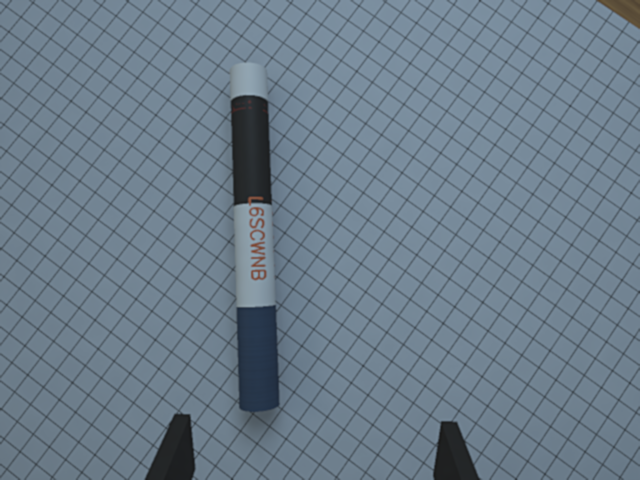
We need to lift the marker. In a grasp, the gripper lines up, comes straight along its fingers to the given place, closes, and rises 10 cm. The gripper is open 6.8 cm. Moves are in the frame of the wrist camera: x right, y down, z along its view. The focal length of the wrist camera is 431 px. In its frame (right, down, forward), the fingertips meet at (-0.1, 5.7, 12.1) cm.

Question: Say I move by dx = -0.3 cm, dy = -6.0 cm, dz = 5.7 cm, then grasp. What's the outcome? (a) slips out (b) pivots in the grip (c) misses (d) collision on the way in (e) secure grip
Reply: e

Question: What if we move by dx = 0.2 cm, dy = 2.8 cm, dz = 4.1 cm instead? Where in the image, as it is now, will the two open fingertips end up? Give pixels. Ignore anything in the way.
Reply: (230, 464) and (411, 469)

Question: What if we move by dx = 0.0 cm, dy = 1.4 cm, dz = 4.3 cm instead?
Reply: (227, 423) and (405, 428)

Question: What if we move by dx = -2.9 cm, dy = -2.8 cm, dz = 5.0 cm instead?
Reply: (158, 310) and (328, 315)

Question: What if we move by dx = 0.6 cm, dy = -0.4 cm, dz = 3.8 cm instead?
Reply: (240, 379) and (424, 384)

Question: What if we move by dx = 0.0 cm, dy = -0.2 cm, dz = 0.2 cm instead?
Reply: (195, 428) and (434, 435)

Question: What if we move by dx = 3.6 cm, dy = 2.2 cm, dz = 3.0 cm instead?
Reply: (322, 464) and (517, 469)

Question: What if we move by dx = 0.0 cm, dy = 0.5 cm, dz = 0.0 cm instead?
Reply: (194, 457) and (435, 464)

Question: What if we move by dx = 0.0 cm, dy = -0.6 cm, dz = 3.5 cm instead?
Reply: (222, 377) and (409, 383)
